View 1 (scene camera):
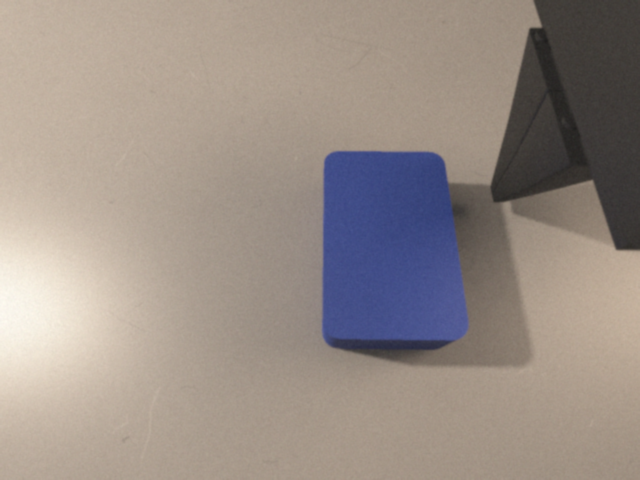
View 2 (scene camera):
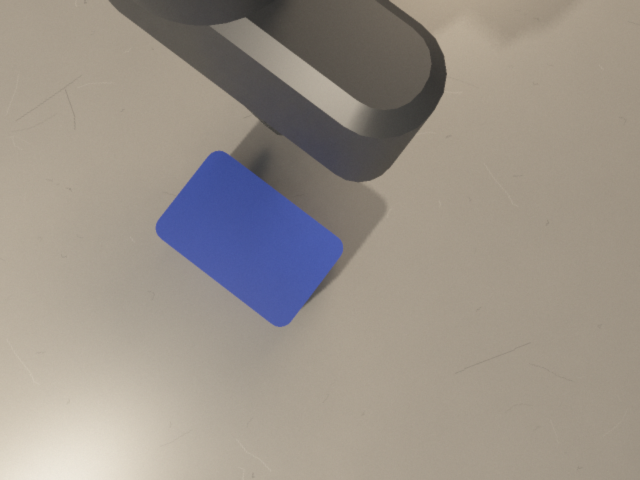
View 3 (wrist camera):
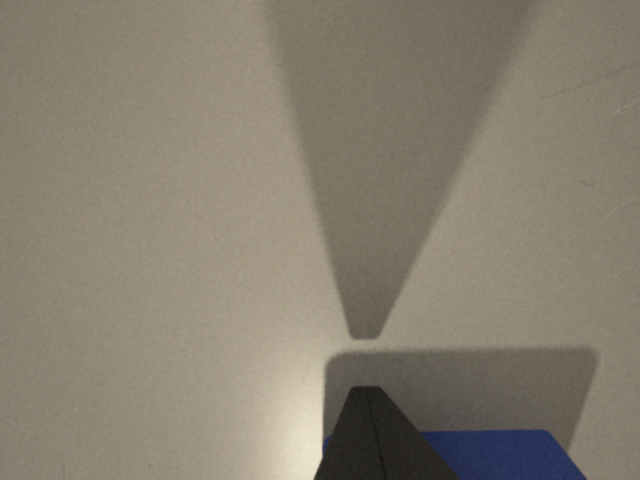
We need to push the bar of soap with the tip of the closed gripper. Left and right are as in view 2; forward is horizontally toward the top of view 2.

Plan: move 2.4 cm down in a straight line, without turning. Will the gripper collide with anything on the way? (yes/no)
yes
